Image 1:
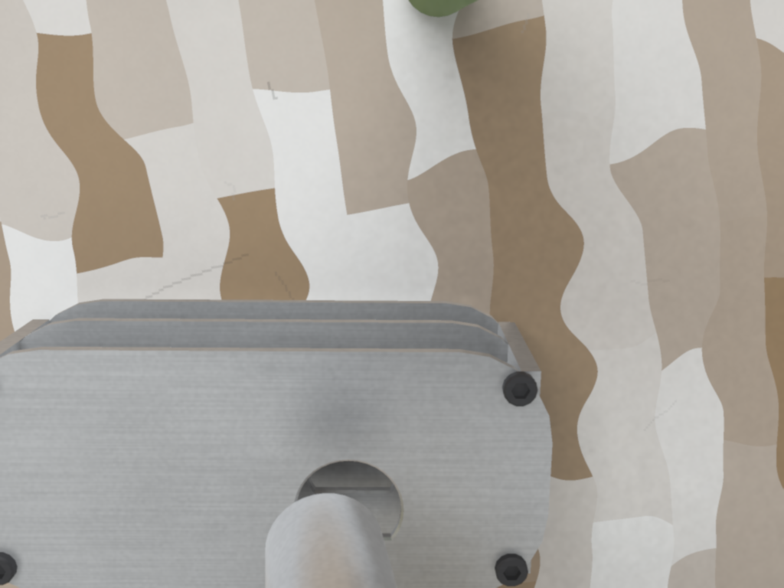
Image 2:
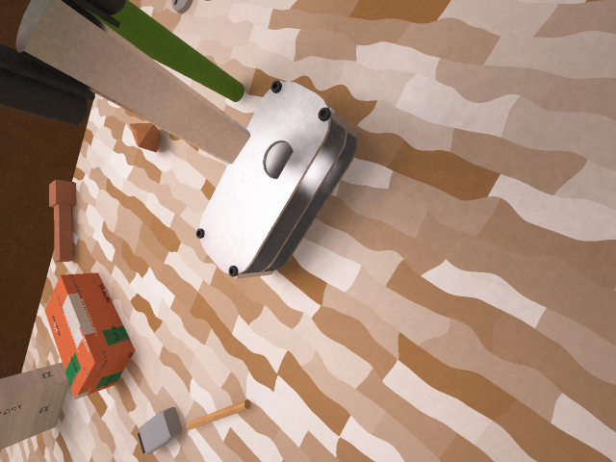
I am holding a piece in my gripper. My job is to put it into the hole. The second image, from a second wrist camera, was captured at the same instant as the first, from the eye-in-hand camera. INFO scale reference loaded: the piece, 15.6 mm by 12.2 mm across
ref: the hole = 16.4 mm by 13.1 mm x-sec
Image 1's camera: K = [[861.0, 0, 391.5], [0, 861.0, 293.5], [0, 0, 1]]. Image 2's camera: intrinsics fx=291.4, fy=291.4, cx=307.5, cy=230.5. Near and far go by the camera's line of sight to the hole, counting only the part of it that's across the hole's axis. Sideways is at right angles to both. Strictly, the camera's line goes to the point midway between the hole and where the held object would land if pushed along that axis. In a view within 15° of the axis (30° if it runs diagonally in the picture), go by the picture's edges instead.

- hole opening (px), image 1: (348, 510)
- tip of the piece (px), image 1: (324, 548)
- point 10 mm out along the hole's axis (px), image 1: (346, 543)
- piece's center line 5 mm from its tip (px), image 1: (327, 567)
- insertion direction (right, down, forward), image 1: [-0.01, -0.24, 0.97]
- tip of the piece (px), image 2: (235, 145)
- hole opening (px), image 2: (277, 159)
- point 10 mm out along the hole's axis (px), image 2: (263, 153)
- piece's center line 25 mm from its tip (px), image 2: (181, 111)
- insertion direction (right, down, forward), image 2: [0.52, 0.05, 0.85]
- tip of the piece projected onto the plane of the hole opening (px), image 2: (268, 158)
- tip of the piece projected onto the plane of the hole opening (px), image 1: (333, 479)
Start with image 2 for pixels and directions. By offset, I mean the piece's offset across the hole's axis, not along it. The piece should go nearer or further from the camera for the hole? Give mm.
Nearer, 6 mm.
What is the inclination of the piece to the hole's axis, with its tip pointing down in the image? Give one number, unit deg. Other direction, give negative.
8
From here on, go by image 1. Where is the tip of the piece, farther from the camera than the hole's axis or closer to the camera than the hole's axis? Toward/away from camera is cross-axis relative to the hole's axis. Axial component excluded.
closer
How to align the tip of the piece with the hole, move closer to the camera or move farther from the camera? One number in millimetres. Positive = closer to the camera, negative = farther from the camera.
-5
